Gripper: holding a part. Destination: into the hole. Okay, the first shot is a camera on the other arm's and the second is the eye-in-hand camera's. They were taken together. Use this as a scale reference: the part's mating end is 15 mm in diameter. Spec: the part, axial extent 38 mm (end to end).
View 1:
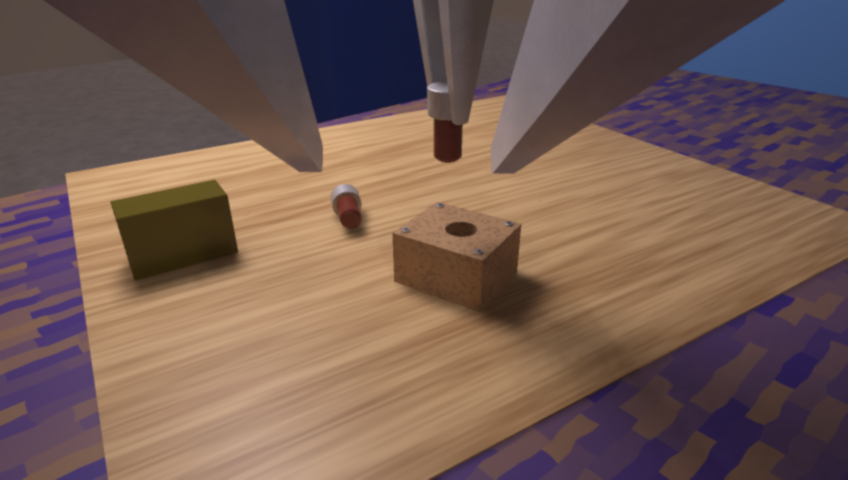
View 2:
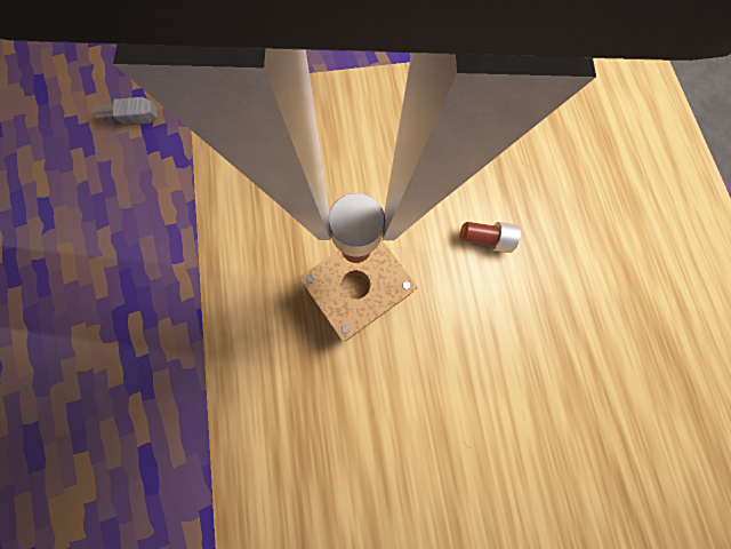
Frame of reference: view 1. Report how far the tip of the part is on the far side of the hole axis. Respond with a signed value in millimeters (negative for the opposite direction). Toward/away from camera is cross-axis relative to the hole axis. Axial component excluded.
-4

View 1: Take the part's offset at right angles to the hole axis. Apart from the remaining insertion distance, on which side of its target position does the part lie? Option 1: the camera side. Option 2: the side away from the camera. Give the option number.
1
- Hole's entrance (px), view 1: [461, 229]
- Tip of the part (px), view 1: [447, 159]
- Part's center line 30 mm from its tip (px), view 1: [448, 103]
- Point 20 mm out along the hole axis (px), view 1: [462, 197]
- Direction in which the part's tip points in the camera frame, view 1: [0.01, 0.87, 0.48]
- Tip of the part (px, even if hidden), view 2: [356, 249]
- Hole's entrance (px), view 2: [355, 284]
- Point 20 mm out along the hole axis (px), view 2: [356, 277]
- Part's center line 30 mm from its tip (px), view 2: [356, 227]
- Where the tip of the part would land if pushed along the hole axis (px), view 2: [355, 270]
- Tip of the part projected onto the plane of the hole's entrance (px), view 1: [446, 232]

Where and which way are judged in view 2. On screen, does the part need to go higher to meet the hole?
No

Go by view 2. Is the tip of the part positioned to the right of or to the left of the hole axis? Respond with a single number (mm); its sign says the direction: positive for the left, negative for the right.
0
